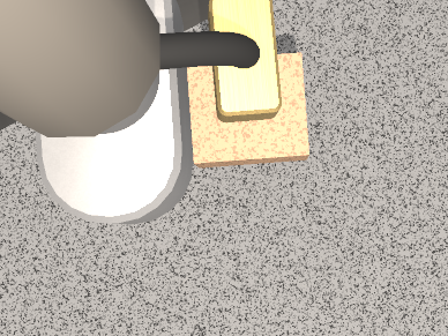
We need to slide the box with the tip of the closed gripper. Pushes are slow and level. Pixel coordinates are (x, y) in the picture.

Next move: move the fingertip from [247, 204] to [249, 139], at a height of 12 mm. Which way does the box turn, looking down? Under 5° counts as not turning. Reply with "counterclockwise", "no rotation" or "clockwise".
no rotation
